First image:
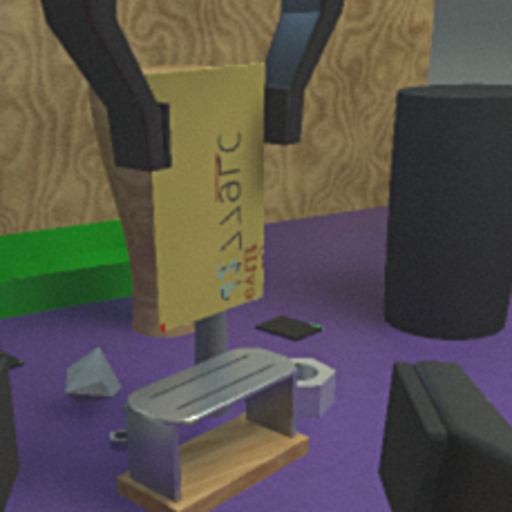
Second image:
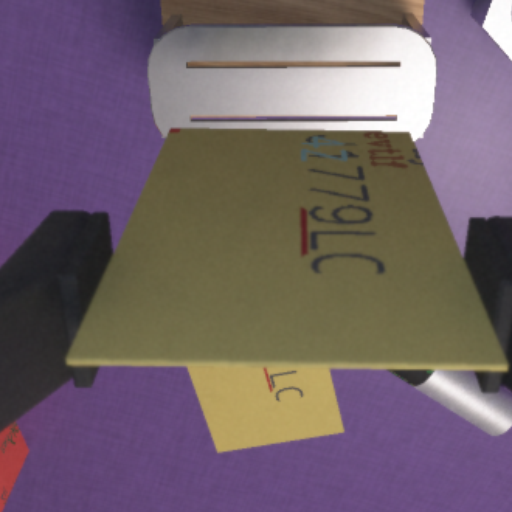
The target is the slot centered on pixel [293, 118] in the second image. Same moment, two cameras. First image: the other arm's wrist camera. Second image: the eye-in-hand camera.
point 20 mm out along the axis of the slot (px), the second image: (293, 144)

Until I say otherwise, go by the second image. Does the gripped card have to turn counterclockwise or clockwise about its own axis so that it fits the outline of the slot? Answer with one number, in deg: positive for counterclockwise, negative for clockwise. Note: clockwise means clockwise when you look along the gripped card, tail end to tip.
1
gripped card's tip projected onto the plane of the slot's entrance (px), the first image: (215, 381)
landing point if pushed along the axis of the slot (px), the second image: (290, 95)
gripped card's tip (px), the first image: (213, 314)

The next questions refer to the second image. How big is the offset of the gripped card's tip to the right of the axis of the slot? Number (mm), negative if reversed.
-0.8
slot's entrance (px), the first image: (228, 385)
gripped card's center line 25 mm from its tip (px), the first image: (212, 249)
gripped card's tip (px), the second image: (290, 131)

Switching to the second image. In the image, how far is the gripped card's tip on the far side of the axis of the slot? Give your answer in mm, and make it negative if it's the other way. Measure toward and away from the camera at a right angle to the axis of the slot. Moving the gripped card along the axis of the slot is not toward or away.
-6.3

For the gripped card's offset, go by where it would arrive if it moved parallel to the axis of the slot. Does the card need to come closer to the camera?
No.
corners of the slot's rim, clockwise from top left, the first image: (176, 407), (272, 364), (275, 365), (179, 409)
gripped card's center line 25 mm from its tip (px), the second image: (289, 173)
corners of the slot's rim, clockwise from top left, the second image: (192, 115), (394, 115), (394, 121), (192, 121)
